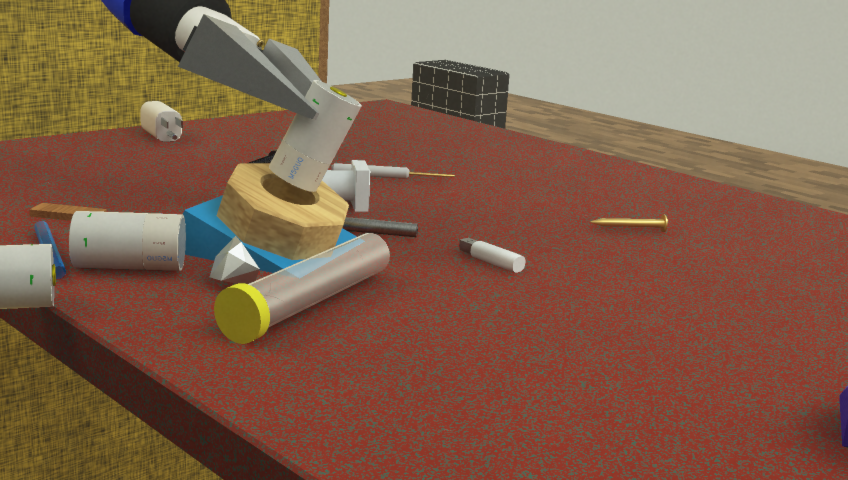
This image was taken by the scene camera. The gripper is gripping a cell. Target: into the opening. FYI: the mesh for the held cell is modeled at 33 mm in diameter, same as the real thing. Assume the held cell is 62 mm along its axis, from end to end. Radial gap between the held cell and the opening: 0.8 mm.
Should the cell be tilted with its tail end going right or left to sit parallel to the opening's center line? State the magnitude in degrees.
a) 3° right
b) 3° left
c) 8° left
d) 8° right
c

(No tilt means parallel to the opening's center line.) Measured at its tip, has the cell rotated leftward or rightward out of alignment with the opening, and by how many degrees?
Leftward, 8°

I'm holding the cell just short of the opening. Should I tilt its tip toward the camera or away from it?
Away from the camera.

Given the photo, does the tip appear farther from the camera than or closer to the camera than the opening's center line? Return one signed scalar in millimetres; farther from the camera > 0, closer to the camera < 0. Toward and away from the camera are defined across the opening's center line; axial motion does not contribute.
2.1

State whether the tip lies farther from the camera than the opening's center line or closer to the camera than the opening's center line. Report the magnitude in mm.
2.1 mm farther
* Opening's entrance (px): [290, 189]
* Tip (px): [292, 178]
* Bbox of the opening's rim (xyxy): [263, 175, 316, 203]
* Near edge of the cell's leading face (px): [291, 184]
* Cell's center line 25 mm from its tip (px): [310, 143]
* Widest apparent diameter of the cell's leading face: 53 px
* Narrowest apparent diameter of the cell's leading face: 11 px
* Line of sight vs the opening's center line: 66°
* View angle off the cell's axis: 78°
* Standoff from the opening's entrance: 6.2 mm
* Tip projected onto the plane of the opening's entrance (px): [289, 187]
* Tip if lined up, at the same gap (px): [293, 180]
